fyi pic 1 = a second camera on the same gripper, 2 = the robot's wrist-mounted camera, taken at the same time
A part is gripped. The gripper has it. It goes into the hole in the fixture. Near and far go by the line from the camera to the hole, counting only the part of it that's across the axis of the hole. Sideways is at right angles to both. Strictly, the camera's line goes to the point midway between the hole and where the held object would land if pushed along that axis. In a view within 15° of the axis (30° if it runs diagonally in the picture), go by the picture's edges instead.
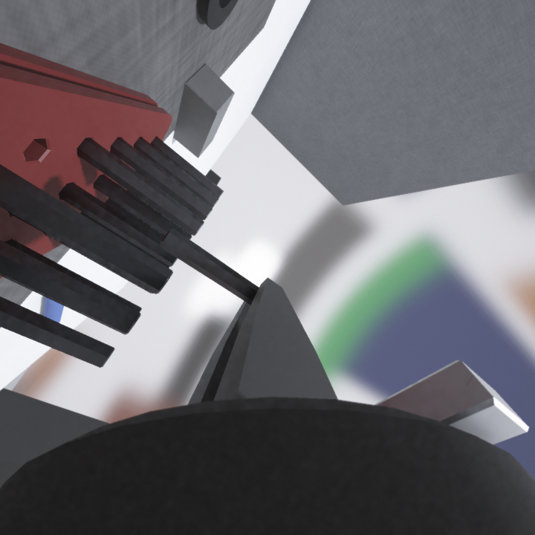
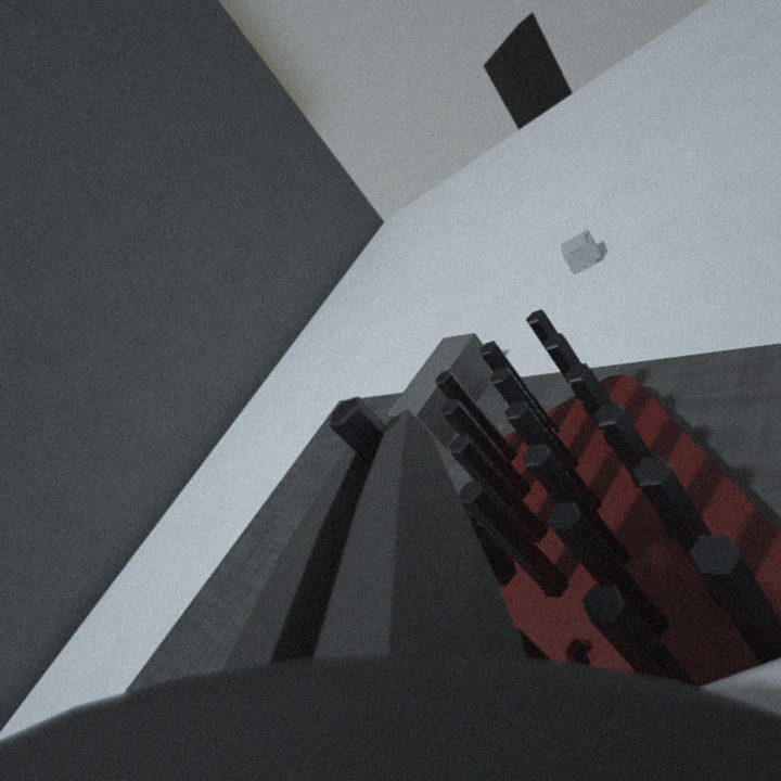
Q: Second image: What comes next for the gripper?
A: It's lined up and straight, so slide it straight in.
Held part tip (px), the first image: (165, 236)
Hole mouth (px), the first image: (37, 151)
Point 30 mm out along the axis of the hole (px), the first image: (130, 212)
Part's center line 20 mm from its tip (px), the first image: (210, 266)
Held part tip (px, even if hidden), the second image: (503, 573)
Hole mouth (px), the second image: (579, 651)
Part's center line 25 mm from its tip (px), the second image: (448, 517)
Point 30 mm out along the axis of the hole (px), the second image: (529, 600)
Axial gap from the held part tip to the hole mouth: 43.7 mm
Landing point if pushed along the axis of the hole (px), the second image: (580, 651)
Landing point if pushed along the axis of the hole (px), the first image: (37, 152)
